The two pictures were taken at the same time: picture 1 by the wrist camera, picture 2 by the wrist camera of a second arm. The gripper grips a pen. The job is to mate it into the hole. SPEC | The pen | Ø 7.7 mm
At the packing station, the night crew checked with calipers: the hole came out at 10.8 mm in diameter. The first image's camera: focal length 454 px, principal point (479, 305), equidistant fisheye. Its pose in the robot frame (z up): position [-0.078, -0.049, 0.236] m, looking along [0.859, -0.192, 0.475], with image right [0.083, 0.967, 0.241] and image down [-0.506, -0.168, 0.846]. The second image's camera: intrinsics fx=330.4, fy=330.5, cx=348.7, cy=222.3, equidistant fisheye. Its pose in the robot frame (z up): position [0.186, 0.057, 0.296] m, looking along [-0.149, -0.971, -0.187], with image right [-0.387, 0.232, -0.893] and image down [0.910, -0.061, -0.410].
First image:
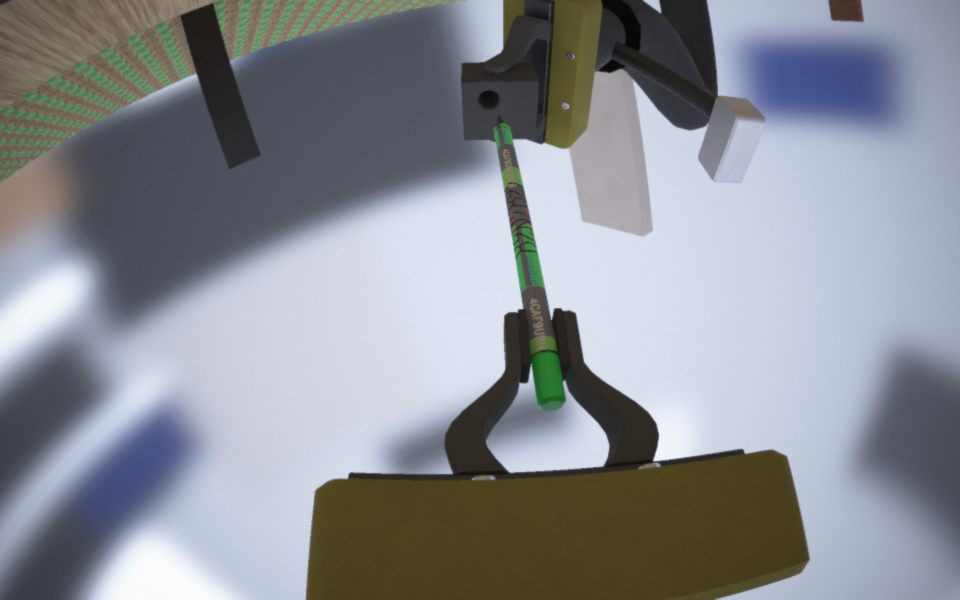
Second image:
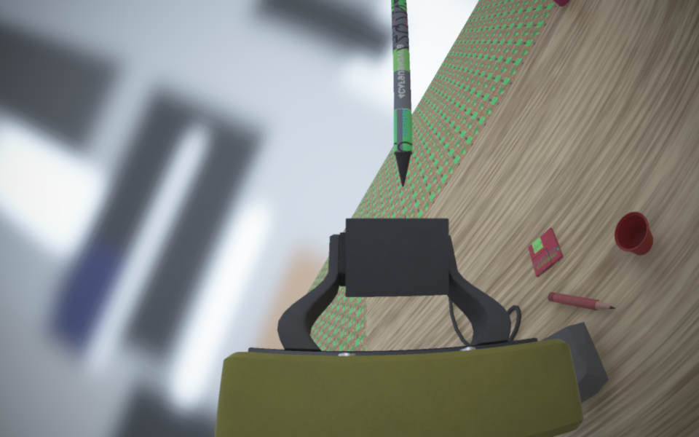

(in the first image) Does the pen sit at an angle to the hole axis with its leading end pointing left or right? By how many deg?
Left, 3 degrees
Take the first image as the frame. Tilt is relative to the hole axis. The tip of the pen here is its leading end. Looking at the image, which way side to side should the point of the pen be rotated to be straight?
Right
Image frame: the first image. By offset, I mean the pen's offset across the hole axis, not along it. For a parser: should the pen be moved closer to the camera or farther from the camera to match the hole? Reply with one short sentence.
It should be moved closer to the camera.
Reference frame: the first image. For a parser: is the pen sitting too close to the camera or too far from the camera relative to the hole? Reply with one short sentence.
It is too far from the camera.
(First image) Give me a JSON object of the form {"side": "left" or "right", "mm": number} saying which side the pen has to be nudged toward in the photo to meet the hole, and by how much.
{"side": "left", "mm": 4}
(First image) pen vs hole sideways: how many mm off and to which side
4 mm, right
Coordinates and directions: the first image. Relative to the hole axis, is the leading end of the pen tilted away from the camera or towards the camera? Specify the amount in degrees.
Away, 1 degree
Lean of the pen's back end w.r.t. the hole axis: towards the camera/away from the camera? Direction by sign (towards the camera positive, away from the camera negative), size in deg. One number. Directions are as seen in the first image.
1
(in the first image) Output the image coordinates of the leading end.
(499, 116)
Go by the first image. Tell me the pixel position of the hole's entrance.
(489, 100)
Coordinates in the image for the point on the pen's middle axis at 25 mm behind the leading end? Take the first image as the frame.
(504, 142)
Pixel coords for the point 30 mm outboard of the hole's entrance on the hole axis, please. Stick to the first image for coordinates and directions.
(491, 129)
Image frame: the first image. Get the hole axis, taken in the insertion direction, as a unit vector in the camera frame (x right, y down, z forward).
[-0.02, -0.80, 0.60]
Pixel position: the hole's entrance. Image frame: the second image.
(406, 222)
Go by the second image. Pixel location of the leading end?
(402, 186)
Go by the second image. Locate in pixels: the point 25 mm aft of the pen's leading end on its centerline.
(402, 127)
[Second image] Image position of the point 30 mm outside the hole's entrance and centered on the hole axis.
(404, 152)
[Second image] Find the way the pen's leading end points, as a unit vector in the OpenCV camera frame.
[-0.02, 1.00, -0.02]
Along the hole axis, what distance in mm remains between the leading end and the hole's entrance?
14 mm
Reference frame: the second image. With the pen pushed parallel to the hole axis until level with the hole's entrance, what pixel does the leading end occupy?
(403, 222)
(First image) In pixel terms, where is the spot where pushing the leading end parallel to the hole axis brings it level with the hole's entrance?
(497, 103)
